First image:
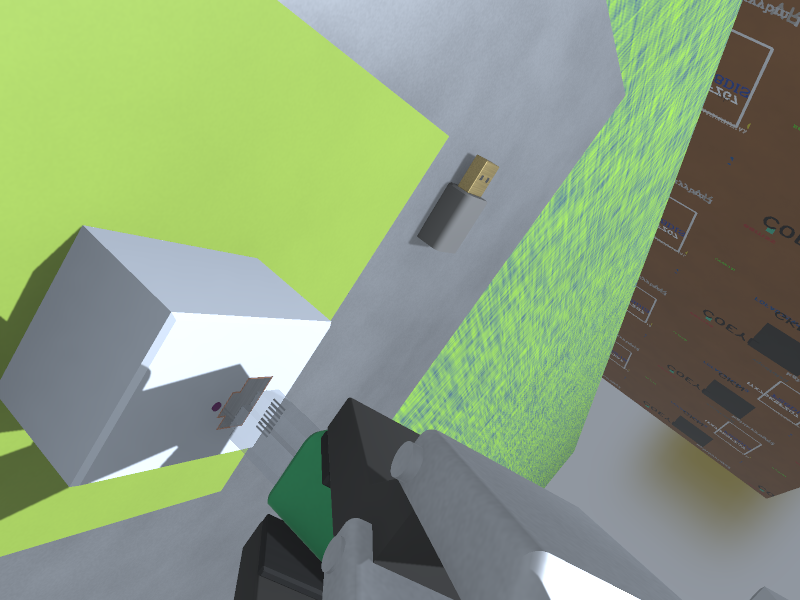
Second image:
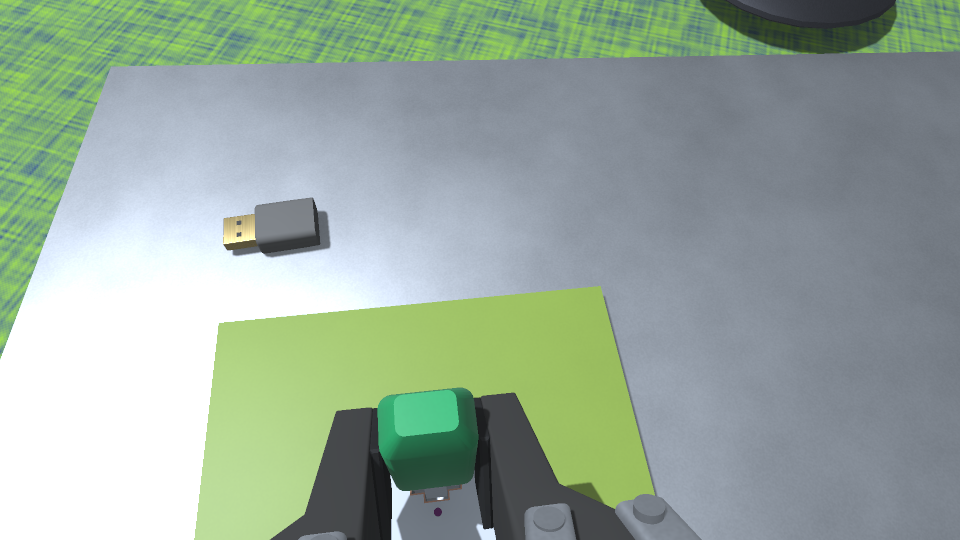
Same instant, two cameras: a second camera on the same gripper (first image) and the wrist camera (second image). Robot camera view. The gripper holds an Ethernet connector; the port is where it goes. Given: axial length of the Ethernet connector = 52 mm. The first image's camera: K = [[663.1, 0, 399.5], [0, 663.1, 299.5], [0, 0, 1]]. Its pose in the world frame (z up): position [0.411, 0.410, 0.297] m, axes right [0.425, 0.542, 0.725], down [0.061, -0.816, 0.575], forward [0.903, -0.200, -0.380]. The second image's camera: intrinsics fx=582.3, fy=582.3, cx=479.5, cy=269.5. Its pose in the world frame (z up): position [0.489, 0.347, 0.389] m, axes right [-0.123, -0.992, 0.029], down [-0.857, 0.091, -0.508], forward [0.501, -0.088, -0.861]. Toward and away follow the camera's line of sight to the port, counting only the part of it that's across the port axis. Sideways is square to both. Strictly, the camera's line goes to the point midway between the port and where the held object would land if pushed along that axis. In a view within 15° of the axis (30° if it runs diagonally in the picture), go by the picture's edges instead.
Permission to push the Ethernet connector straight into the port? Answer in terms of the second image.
Yes. It's lined up and straight, so slide it straight in.
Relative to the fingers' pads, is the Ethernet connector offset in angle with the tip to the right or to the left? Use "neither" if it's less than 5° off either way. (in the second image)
neither
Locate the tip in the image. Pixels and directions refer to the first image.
(253, 412)
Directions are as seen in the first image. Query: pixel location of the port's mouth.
(245, 402)
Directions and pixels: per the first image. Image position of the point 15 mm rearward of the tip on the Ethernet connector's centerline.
(303, 463)
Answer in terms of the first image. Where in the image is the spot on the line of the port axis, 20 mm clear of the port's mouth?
(312, 469)
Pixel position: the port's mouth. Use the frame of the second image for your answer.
(434, 475)
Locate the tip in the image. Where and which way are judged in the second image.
(435, 474)
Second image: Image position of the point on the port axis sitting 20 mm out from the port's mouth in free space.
(431, 457)
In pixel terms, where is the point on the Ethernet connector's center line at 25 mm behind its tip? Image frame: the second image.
(431, 450)
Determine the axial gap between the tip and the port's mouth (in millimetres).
3
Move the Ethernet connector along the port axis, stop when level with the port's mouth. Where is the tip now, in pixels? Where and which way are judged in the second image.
(435, 476)
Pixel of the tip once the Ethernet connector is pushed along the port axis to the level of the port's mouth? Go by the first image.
(243, 403)
